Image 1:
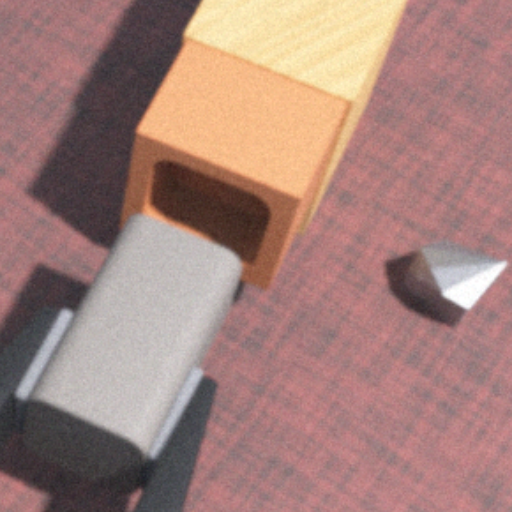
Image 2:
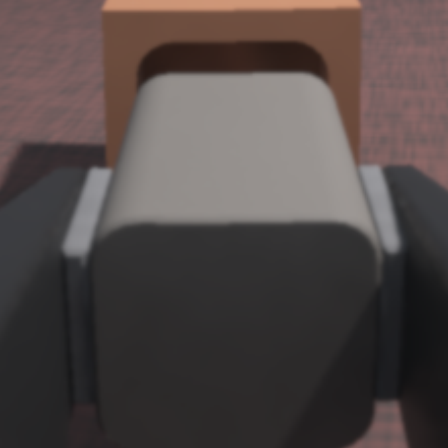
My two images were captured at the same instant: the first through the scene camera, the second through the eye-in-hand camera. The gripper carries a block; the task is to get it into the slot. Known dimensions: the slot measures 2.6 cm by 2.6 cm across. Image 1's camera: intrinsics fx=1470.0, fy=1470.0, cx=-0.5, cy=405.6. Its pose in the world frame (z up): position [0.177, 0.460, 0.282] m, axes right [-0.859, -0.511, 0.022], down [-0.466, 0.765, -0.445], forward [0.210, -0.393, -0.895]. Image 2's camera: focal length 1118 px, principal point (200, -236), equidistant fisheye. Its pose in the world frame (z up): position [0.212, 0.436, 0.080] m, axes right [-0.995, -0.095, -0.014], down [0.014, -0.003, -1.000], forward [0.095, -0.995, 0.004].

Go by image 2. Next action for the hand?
It's lined up and straight, so push it straight in.
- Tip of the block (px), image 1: (179, 265)
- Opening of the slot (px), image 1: (204, 214)
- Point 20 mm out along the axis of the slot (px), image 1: (166, 289)
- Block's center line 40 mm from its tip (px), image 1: (95, 423)
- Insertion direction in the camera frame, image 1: [0.44, -0.80, 0.41]
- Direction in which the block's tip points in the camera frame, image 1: [0.45, -0.79, 0.41]
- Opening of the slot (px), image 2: (232, 132)
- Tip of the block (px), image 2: (234, 167)
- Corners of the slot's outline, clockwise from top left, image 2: (134, 41), (329, 39), (327, 217), (139, 219)
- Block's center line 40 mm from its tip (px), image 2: (235, 315)
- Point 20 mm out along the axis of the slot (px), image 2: (234, 185)
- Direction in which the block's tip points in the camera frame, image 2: [0.03, 0.01, 1.00]
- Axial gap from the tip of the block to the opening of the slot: 14 mm
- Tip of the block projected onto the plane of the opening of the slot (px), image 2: (233, 133)
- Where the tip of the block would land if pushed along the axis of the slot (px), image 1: (205, 215)
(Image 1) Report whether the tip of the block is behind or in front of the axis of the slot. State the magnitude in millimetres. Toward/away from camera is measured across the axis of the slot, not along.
0 mm
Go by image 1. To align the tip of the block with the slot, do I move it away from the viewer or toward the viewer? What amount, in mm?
0 mm
